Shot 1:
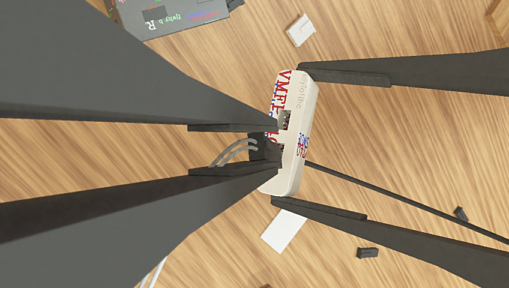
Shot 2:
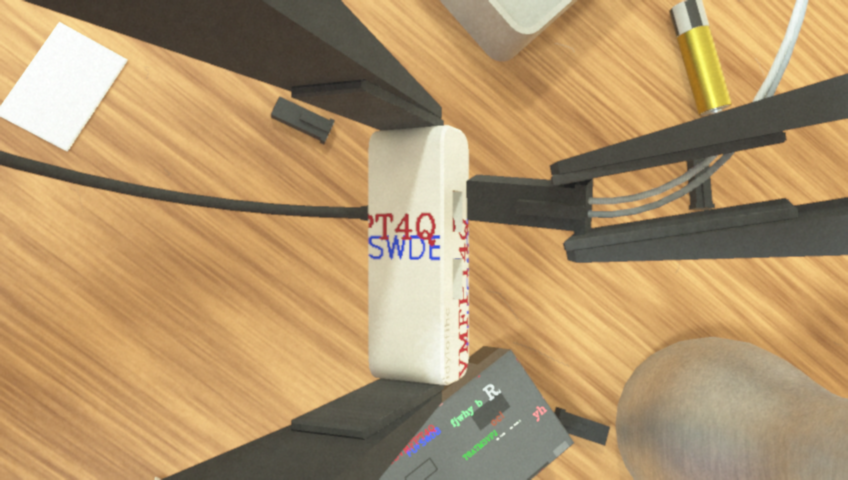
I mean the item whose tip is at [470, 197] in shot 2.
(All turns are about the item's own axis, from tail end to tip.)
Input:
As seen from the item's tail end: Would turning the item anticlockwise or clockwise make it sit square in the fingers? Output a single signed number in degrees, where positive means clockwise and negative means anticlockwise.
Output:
8.1

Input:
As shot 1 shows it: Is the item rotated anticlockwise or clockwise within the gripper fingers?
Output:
anticlockwise

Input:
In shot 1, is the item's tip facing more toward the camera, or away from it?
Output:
away
